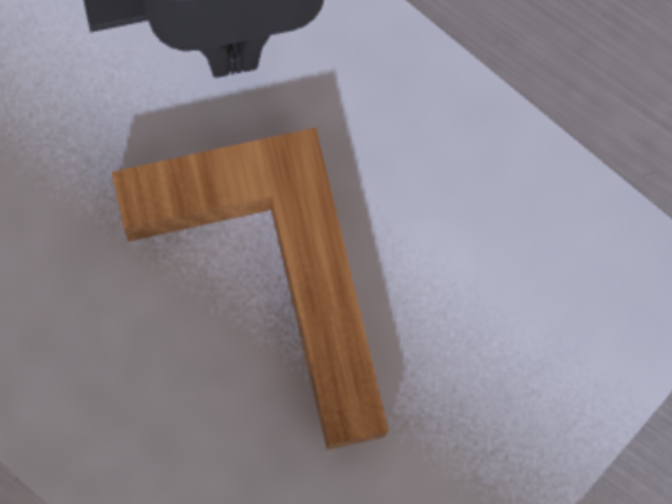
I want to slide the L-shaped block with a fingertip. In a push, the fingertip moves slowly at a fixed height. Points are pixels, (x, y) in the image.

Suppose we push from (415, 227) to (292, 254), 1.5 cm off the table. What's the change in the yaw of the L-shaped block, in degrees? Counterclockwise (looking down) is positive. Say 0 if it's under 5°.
0

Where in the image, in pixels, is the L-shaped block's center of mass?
(279, 257)

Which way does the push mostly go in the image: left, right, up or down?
left
